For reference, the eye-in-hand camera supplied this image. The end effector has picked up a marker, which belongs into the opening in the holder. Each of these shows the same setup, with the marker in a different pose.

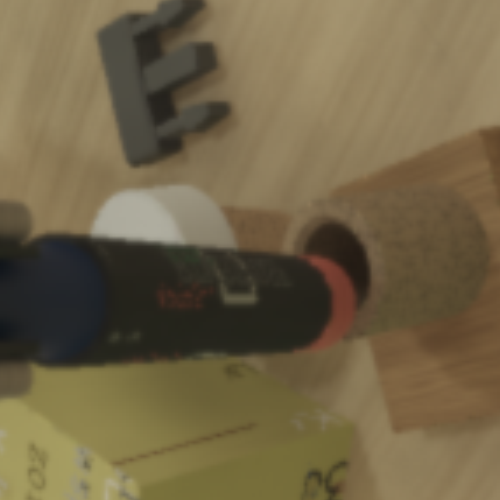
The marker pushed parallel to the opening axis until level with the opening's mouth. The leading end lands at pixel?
x=332, y=300

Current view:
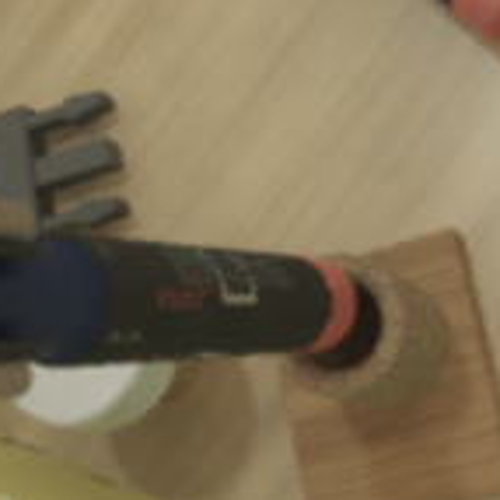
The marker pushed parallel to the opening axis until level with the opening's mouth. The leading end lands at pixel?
x=318, y=306

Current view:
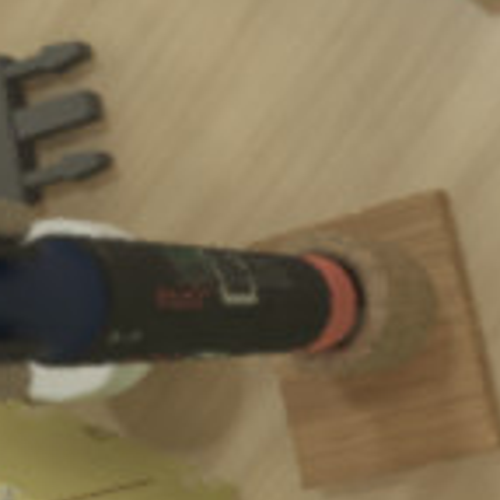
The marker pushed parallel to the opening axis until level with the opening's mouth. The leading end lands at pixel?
x=318, y=304

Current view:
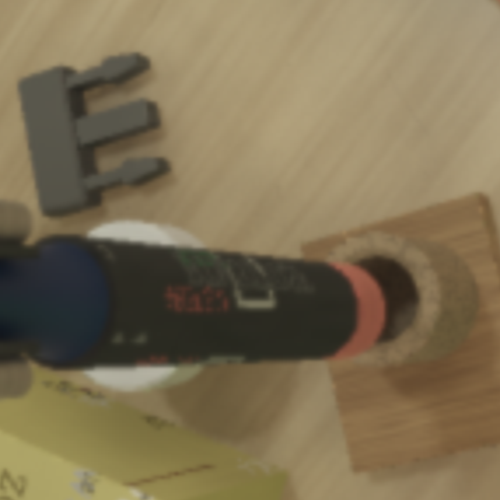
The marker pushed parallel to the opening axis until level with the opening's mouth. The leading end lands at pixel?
x=389, y=311

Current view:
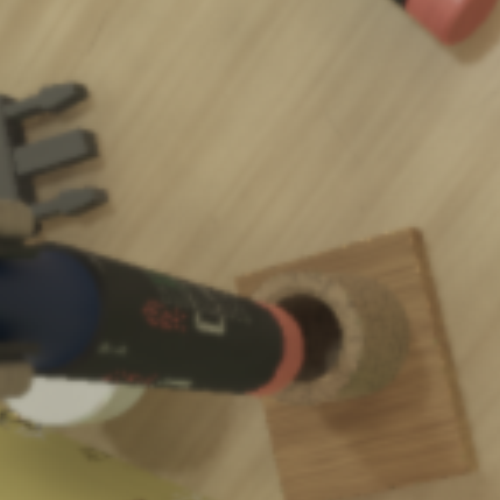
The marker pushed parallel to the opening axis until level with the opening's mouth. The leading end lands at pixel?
x=296, y=347

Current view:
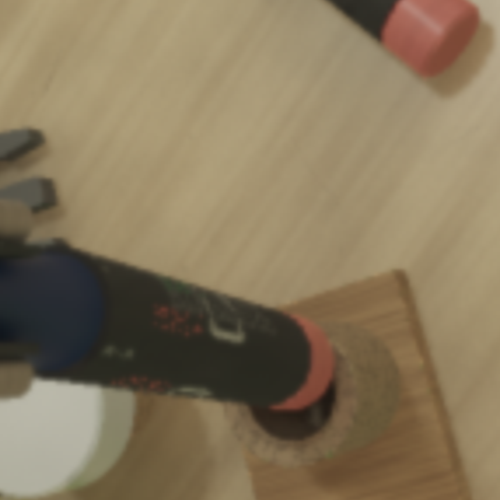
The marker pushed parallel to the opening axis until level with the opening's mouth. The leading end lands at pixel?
x=293, y=362

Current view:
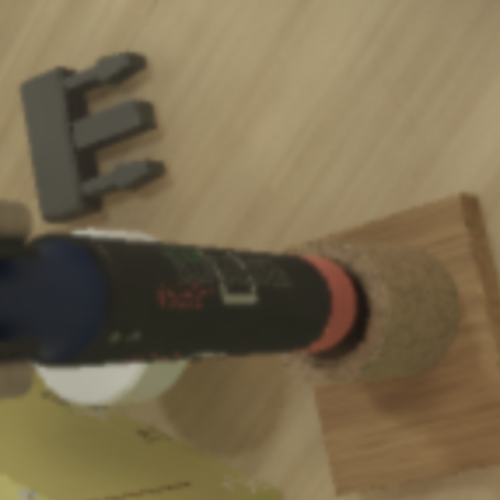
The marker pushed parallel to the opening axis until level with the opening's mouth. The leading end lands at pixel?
x=322, y=303

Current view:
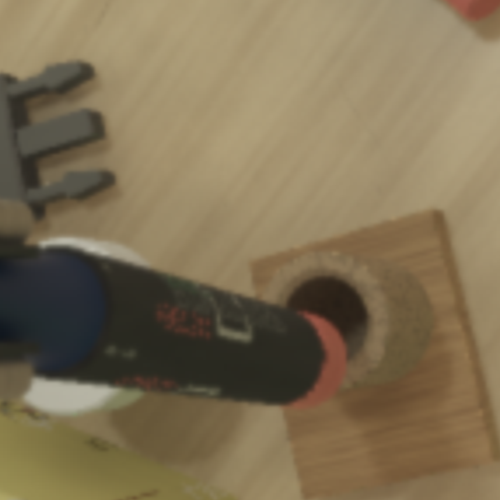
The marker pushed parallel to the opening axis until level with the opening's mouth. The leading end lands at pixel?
x=324, y=359
